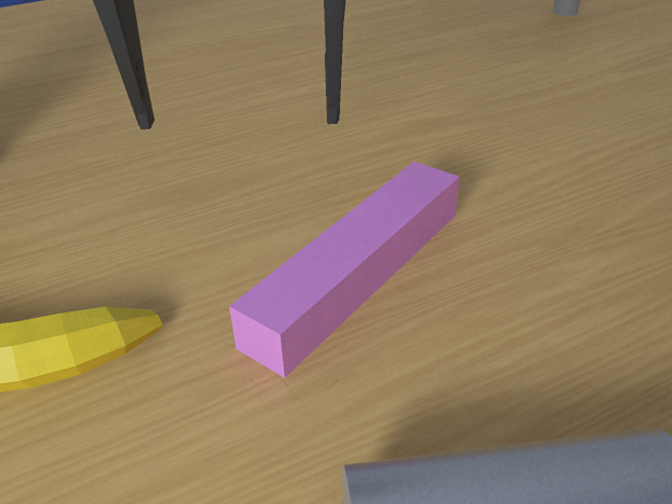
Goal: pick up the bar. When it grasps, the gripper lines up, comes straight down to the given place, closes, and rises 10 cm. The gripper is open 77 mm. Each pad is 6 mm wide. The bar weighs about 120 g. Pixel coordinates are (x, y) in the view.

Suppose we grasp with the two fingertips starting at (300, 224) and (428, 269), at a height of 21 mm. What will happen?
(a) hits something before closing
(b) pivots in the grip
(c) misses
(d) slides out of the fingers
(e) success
e
